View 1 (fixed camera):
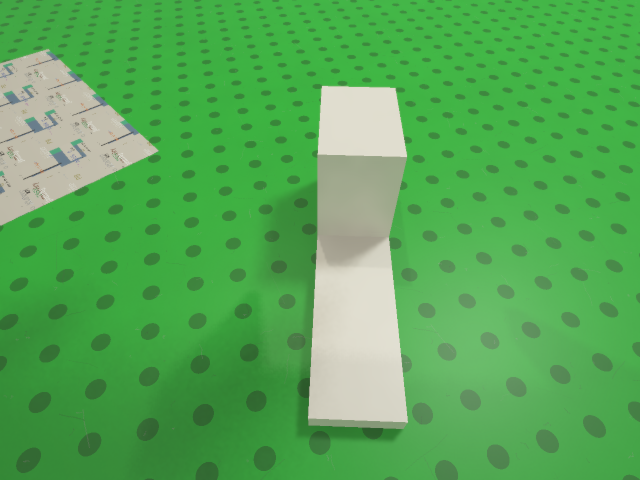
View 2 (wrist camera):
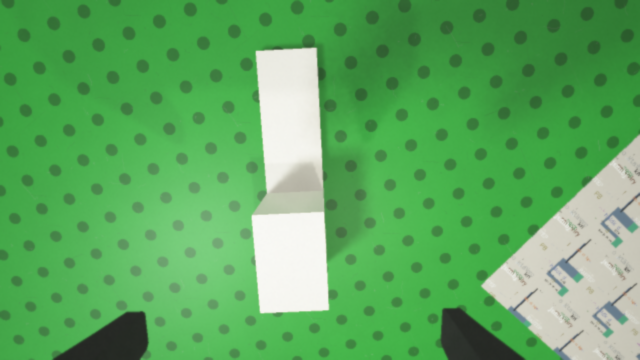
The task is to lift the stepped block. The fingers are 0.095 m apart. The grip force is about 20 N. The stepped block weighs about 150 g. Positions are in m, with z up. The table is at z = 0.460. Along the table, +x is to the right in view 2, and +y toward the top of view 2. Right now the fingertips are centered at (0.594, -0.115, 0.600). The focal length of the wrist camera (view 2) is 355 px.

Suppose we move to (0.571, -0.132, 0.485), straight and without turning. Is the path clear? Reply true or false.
true

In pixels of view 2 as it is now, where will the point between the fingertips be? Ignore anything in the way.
(273, 244)

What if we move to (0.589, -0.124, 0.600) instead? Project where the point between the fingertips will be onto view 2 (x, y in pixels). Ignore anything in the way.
(278, 352)

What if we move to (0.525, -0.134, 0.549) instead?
(159, 298)
